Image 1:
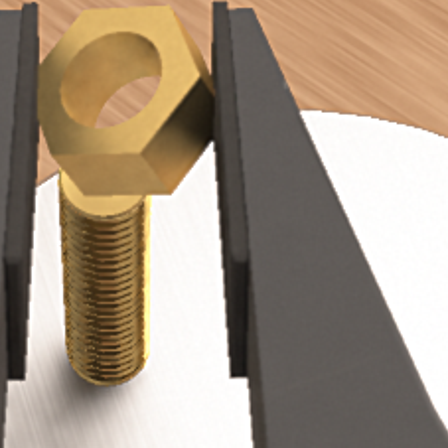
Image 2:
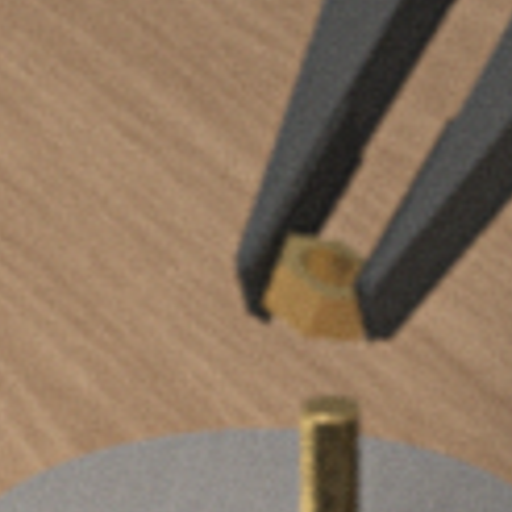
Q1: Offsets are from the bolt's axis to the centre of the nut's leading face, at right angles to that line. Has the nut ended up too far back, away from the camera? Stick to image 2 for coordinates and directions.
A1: Yes
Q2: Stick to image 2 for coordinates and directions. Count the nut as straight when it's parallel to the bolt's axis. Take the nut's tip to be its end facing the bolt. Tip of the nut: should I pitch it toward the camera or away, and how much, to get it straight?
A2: Toward, 10°
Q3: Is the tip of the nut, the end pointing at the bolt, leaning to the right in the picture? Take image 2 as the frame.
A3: No
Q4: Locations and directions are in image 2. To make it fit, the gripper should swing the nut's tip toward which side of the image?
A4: Right
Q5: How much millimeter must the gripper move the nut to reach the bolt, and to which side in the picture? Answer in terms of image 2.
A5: 2.4 mm to the right
